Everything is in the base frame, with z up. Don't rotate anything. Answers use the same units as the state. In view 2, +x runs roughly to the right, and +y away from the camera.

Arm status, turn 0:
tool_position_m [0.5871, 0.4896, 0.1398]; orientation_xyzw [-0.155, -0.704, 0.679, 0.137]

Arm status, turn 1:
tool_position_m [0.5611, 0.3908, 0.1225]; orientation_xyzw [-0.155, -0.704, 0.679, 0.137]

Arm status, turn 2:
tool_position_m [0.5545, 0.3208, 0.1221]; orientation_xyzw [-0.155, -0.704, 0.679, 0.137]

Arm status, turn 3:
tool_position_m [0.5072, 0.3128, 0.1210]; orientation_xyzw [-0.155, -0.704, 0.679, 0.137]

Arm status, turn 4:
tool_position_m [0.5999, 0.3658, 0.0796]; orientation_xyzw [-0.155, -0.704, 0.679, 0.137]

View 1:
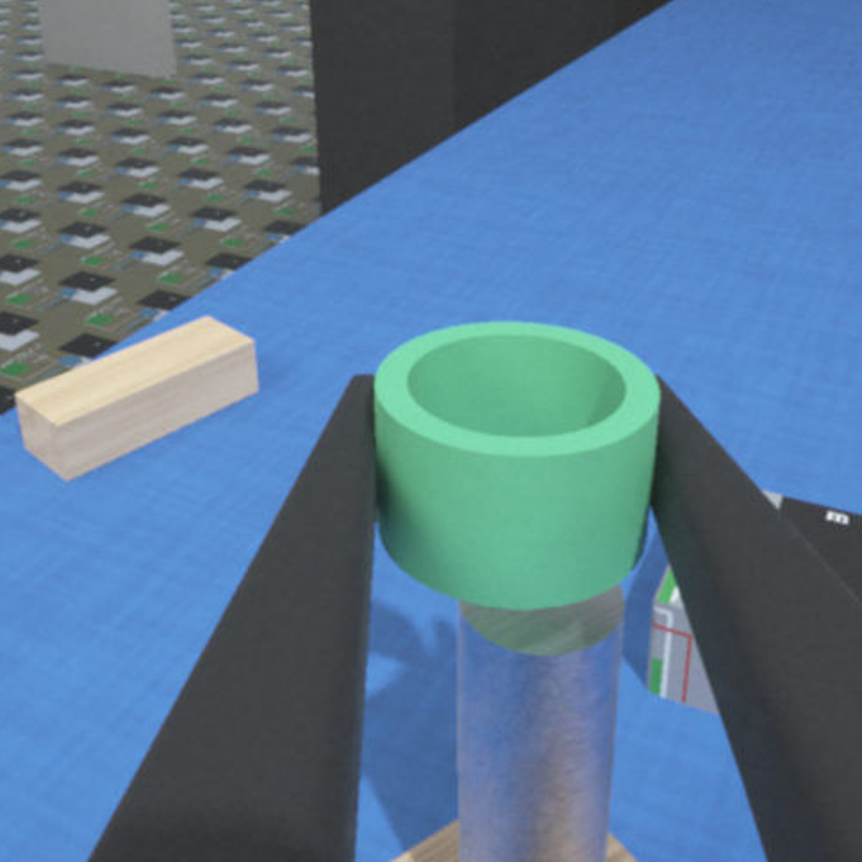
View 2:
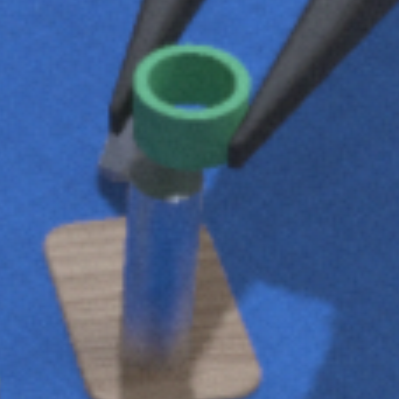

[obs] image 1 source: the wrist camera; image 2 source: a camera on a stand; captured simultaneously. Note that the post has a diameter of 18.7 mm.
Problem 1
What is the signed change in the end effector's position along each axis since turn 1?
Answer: [0.0388, -0.0250, -0.0429]
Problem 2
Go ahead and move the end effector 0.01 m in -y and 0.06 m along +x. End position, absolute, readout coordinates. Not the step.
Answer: [0.6599, 0.3558, 0.0796]
